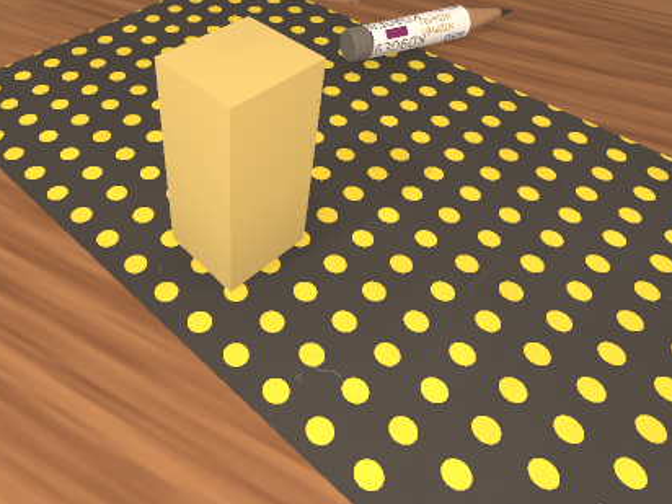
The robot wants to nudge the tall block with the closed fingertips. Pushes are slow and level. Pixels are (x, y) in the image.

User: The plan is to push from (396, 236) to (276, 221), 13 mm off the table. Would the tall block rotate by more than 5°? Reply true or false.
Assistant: true
